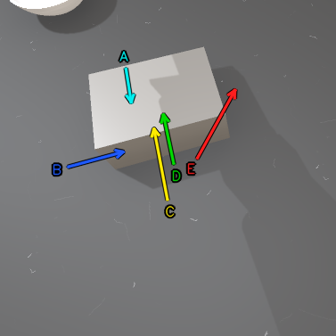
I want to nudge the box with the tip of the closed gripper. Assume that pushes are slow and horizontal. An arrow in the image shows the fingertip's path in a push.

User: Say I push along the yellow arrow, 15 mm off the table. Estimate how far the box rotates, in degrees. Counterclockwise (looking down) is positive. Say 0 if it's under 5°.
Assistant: -9
